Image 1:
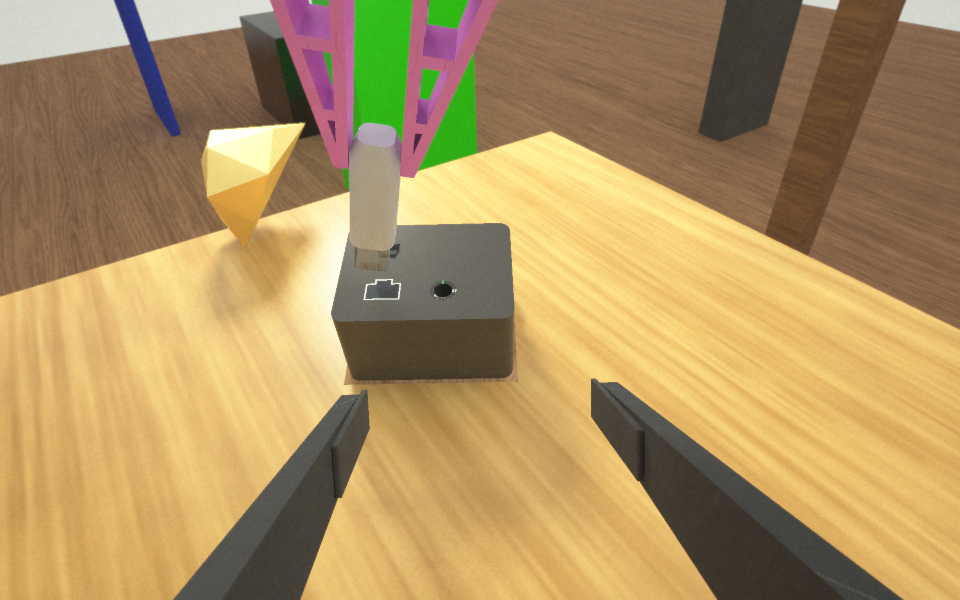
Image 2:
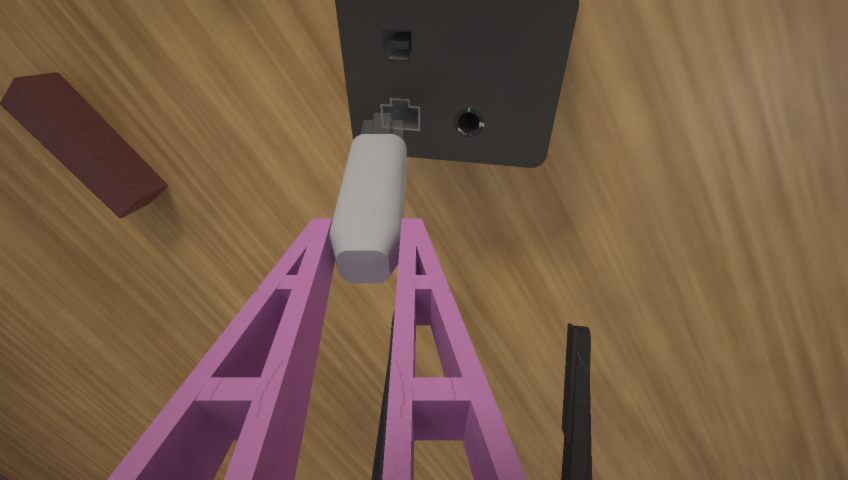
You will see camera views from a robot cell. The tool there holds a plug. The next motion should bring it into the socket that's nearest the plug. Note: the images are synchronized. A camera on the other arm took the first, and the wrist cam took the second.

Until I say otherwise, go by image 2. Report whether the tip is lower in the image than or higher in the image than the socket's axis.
higher
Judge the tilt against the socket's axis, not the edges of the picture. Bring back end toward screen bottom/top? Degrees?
Toward screen top, 4°
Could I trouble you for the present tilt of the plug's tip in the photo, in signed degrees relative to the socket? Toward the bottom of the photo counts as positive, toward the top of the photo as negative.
-4°
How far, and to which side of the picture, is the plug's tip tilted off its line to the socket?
11° to the left
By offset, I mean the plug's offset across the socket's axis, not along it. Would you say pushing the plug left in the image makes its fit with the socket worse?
Yes
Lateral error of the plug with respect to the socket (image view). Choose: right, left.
Left
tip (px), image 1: [372, 263]
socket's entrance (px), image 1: [382, 291]
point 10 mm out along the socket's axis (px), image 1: [378, 272]
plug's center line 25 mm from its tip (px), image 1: [374, 214]
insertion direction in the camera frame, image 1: [0.02, 0.67, 0.74]
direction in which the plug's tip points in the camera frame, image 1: [-0.17, 0.60, 0.78]
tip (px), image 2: [383, 129]
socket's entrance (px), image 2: [400, 117]
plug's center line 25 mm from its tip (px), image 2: [376, 176]
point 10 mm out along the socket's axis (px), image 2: [393, 130]
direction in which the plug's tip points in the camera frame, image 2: [0.00, -0.70, 0.72]
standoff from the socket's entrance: 13.2 mm
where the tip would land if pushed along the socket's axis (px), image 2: [394, 112]
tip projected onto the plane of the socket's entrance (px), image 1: [377, 288]
